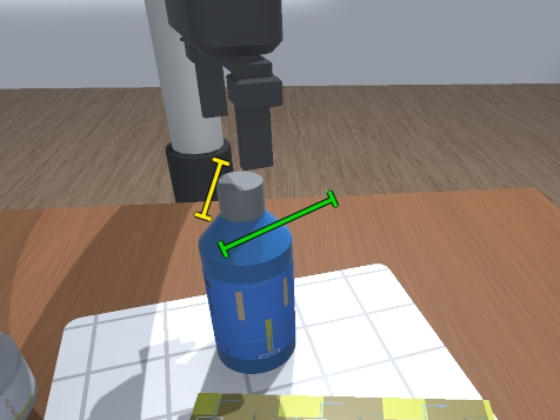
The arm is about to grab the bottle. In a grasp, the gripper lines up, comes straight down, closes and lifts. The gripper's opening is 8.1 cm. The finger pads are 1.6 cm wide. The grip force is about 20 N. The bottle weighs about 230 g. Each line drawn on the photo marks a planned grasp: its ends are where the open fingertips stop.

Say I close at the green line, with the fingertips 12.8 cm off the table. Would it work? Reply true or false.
false
